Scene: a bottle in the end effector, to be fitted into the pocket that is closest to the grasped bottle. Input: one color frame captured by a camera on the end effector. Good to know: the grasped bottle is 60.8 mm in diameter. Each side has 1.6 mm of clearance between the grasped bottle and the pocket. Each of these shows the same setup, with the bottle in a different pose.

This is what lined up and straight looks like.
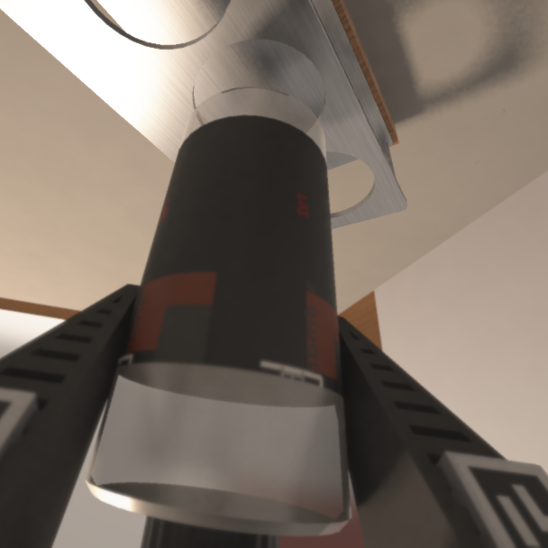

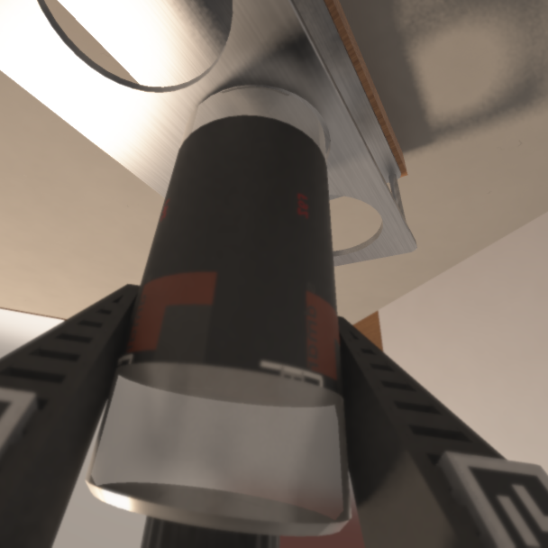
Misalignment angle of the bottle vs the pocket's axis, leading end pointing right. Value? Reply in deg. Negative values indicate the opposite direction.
-1

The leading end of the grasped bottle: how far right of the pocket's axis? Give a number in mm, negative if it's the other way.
-1

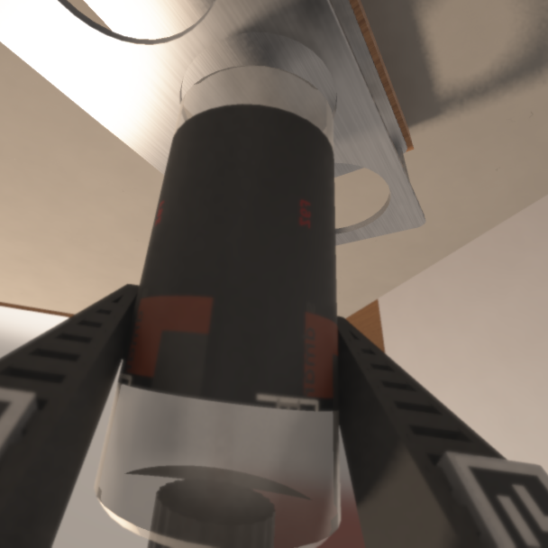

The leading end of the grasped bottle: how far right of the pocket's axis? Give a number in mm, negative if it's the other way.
0

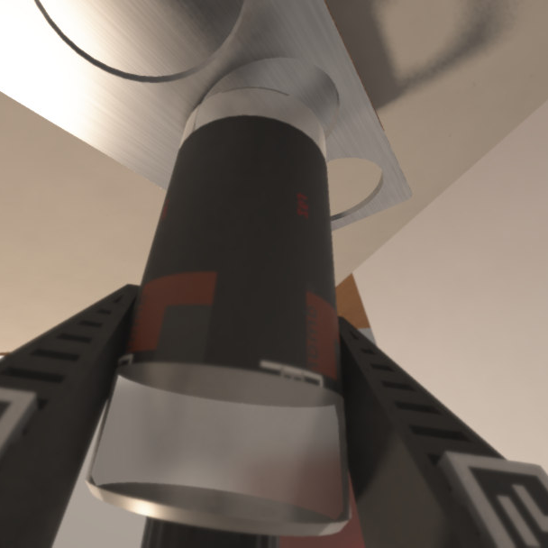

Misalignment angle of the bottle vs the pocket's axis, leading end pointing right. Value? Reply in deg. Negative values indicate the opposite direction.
12

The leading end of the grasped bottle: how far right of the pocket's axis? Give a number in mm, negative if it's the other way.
-8

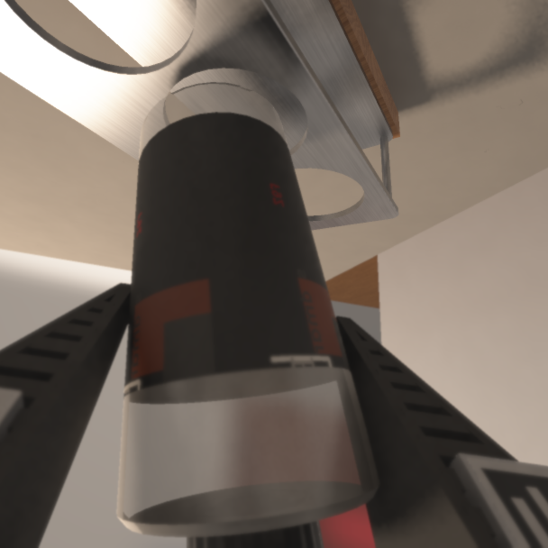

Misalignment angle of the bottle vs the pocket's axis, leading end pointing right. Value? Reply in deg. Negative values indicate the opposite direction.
-12

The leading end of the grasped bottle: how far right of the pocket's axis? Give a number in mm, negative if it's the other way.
-8

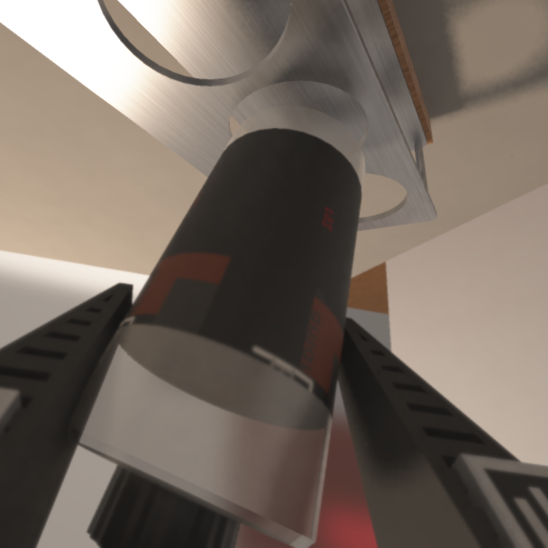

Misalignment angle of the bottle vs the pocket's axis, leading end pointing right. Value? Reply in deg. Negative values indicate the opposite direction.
10

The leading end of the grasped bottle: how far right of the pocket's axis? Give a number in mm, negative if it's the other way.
0

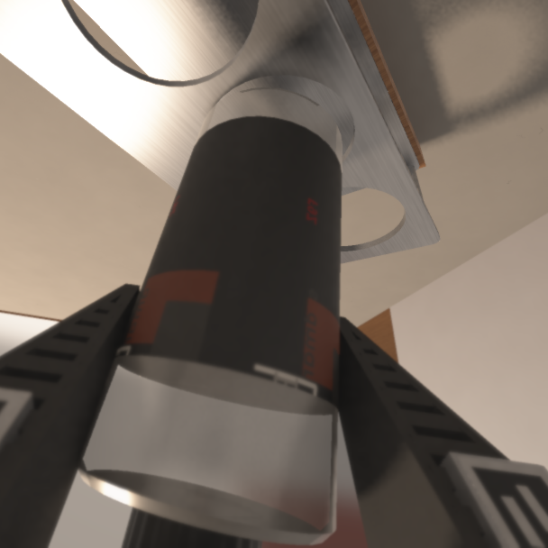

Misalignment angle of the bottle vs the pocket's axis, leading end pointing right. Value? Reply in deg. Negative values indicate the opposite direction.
5

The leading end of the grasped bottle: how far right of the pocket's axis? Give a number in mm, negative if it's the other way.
-4
